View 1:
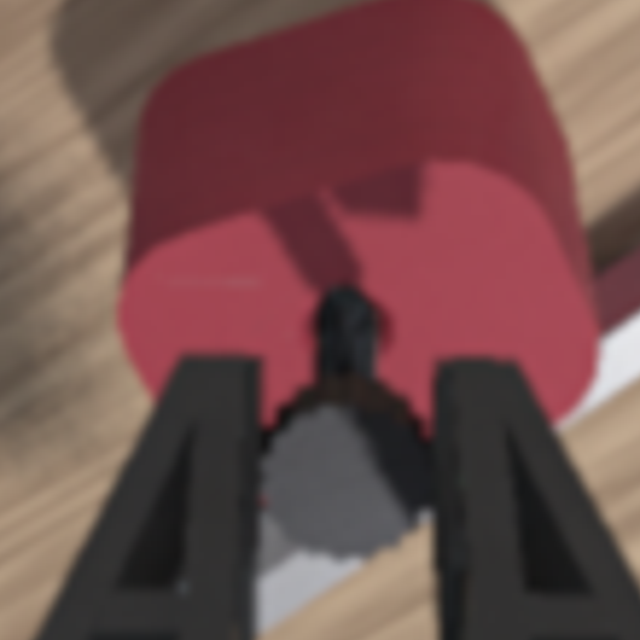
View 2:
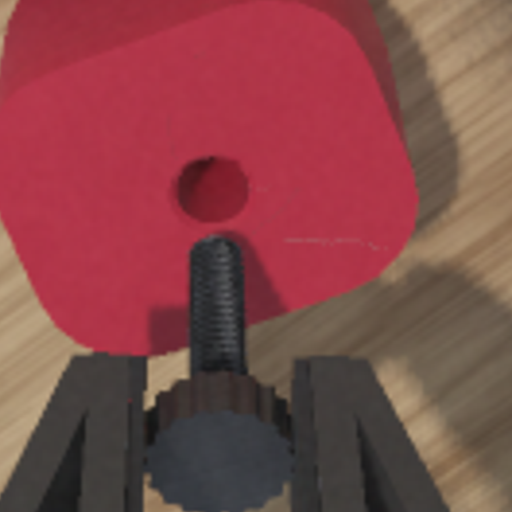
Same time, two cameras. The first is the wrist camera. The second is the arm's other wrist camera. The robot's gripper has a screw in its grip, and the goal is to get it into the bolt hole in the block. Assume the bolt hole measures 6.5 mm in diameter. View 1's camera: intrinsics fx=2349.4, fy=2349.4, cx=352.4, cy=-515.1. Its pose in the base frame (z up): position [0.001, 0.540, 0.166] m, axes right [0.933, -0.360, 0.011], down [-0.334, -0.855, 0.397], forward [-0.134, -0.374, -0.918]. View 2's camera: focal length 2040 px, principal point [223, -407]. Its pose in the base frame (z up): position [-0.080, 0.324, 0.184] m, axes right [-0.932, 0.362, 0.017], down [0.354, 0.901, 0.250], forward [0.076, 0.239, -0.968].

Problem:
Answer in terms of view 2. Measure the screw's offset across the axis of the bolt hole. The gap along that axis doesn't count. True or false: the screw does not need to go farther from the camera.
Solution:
True
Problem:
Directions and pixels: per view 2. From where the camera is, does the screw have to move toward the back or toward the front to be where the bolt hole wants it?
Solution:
front
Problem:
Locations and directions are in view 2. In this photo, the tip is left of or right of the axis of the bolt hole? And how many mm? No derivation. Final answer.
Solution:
0.1 mm right
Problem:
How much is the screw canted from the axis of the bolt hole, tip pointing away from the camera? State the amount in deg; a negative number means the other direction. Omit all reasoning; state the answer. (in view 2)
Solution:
-12
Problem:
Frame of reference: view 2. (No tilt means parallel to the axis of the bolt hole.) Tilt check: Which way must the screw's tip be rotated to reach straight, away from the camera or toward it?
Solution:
The tip must be rotated 12° away from the camera.
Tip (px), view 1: [344, 310]
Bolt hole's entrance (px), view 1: [347, 330]
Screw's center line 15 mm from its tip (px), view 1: [346, 424]
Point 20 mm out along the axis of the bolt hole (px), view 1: [349, 534]
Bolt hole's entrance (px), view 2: [212, 194]
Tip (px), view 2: [215, 255]
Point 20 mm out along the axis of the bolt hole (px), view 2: [215, 330]
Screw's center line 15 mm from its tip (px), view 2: [218, 392]
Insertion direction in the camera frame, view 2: [-0.02, -0.25, 0.97]
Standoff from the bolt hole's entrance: 2.6 mm
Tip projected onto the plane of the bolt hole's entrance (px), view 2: [215, 238]
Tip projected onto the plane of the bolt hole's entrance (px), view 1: [344, 286]
